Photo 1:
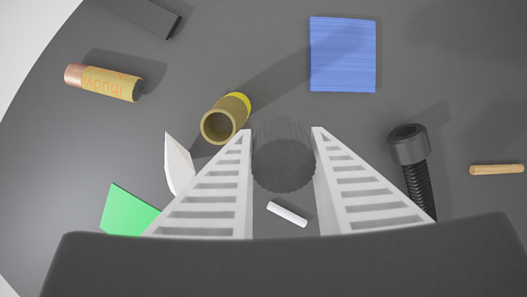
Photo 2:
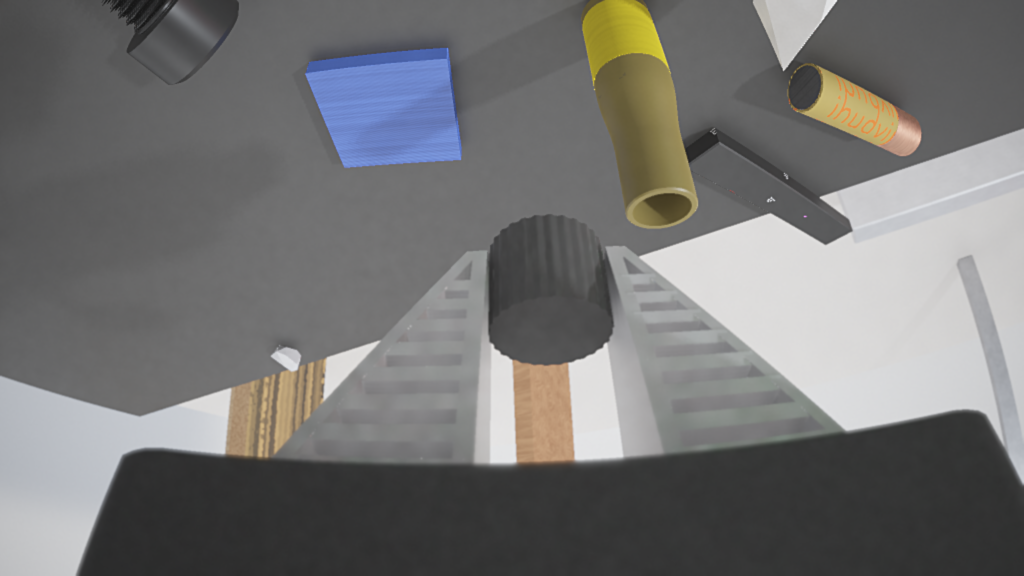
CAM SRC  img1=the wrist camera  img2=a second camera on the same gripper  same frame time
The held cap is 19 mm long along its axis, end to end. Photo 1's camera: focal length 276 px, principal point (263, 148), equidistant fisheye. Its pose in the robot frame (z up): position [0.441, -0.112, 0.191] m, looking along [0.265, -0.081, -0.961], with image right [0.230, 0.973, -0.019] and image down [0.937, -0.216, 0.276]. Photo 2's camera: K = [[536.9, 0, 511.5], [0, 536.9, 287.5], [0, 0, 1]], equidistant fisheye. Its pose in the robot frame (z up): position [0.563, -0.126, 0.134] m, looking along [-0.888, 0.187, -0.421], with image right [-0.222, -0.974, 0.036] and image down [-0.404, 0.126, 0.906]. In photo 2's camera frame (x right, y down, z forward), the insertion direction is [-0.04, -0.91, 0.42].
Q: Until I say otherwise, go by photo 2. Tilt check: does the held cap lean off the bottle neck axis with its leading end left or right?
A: Left
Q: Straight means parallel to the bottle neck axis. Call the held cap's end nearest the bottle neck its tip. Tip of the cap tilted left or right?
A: Left
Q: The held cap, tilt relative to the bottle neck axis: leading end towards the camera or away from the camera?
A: Away
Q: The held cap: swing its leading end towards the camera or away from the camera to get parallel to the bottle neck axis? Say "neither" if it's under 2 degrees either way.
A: Towards
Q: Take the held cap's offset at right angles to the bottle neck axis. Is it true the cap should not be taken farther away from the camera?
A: No
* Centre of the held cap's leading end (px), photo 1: (280, 141)
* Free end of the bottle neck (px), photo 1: (218, 127)
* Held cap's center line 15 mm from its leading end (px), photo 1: (283, 161)
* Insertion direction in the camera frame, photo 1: [0.02, -0.28, 0.96]
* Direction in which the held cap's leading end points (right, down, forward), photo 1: [0.00, -0.49, 0.87]
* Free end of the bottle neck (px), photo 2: (662, 210)
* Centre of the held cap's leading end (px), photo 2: (545, 254)
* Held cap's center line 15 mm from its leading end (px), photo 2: (549, 316)
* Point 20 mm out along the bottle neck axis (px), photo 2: (677, 291)
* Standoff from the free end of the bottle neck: 13 mm
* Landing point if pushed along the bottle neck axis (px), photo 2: (541, 203)
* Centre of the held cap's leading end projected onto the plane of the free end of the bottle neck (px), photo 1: (279, 134)
